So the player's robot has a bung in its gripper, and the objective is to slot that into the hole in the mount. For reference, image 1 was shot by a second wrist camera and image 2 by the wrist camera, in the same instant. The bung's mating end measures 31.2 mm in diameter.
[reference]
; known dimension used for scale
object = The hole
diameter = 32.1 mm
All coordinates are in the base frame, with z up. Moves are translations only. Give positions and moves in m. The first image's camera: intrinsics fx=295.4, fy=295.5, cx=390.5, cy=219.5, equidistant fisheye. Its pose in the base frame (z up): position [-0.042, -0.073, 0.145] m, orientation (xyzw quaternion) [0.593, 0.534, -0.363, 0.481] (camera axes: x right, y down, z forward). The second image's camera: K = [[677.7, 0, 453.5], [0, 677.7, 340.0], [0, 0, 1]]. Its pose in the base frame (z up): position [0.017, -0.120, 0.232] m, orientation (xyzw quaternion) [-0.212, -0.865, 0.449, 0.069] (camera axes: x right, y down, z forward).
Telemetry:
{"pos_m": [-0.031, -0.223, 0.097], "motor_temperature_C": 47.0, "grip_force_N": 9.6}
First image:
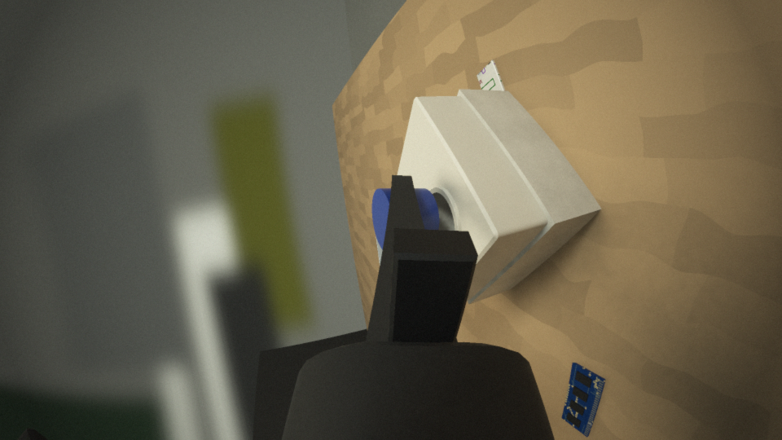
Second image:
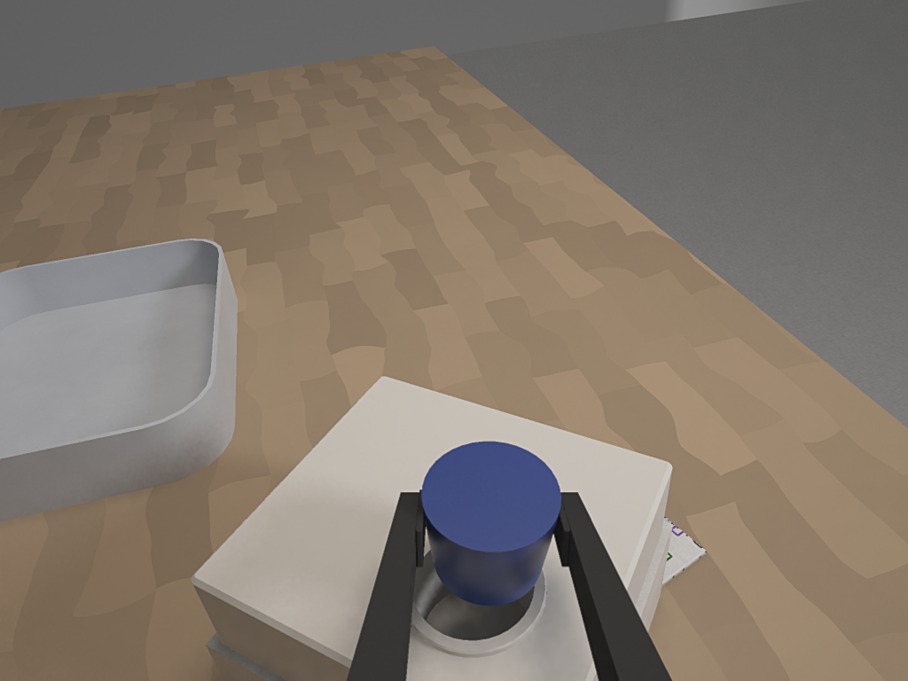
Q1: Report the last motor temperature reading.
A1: 47.0 C
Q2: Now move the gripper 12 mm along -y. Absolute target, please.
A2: [-0.031, -0.235, 0.097]
